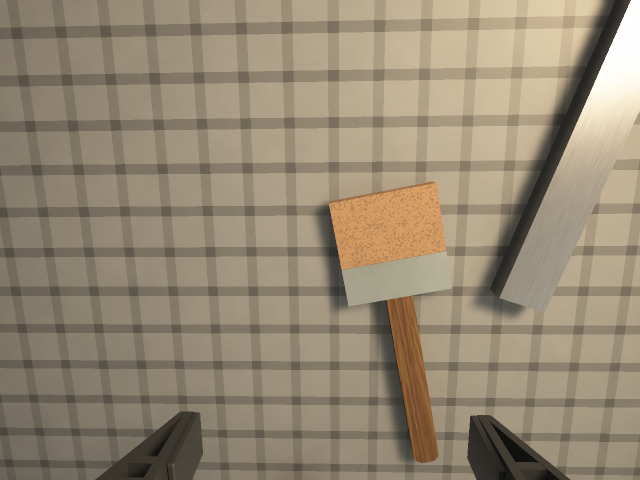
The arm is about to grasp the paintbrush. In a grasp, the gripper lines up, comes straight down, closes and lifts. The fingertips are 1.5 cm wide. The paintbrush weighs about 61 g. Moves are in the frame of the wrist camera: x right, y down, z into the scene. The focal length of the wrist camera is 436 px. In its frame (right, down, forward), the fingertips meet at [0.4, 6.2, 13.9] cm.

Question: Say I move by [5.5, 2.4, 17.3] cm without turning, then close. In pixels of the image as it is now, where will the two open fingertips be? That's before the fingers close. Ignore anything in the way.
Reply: [343, 359] and [462, 360]

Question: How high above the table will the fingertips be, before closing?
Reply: 0.4 cm

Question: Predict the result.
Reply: It's held firmly, and lifts cleanly.
